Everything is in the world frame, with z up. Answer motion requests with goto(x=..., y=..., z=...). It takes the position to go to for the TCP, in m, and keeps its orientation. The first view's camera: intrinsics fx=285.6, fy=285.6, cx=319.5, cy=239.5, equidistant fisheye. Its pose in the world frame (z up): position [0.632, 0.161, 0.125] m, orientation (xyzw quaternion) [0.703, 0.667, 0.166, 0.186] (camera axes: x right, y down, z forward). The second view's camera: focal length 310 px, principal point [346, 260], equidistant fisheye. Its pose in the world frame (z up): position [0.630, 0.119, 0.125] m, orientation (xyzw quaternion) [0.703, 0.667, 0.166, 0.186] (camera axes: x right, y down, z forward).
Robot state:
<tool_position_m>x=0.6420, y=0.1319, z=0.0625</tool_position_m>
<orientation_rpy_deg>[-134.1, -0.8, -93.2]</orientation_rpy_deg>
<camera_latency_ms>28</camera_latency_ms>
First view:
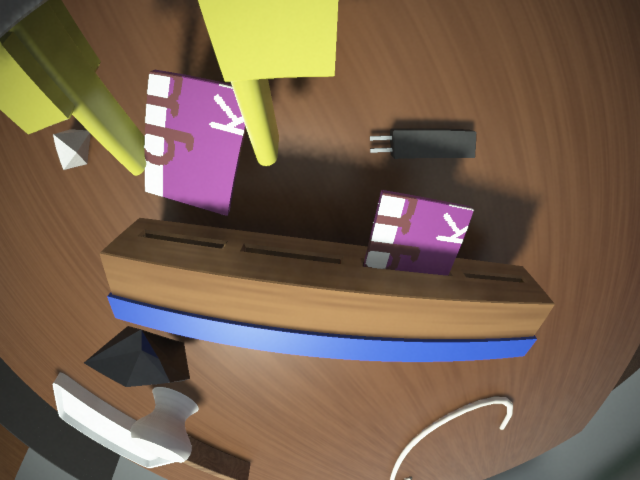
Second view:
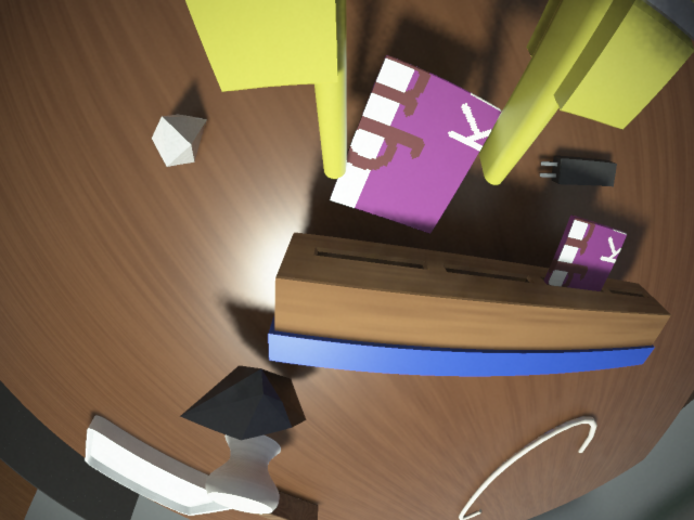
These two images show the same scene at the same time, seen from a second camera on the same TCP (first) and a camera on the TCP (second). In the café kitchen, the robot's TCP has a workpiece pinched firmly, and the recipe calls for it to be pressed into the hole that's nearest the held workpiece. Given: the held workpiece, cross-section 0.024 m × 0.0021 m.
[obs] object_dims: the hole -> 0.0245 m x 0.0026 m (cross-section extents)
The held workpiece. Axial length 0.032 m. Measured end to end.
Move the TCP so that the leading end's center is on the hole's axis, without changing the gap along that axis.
goto(x=0.6418, y=0.1311, z=0.0661)
